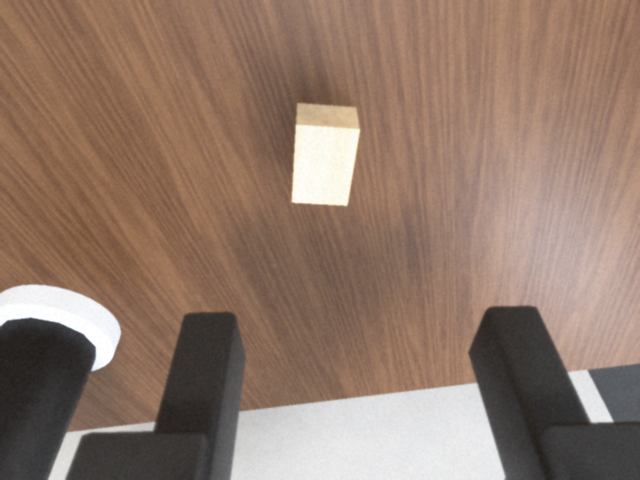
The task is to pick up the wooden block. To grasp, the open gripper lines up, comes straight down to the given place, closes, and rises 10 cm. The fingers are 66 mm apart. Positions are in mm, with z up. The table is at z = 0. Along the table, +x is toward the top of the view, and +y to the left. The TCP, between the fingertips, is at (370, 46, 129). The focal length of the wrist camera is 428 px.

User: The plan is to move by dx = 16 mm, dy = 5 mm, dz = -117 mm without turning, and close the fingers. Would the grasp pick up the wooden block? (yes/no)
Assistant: no

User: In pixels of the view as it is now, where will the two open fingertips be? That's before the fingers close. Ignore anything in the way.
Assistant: (257, 96) and (402, 93)

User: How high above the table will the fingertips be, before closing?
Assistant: 12 mm

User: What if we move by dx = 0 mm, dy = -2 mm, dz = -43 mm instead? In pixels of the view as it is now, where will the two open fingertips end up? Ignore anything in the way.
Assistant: (260, 232) and (446, 228)

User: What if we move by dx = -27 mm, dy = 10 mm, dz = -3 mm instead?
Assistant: (223, 374) and (421, 370)

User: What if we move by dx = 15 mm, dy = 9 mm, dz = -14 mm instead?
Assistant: (208, 264) and (442, 259)

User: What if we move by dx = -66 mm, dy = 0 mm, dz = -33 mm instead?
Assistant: (269, 357) and (417, 354)

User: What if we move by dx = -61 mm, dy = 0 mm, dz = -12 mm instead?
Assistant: (264, 396) and (429, 392)

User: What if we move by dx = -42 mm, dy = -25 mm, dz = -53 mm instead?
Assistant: (325, 286) and (474, 283)

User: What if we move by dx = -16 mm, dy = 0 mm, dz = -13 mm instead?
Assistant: (252, 330) and (452, 326)
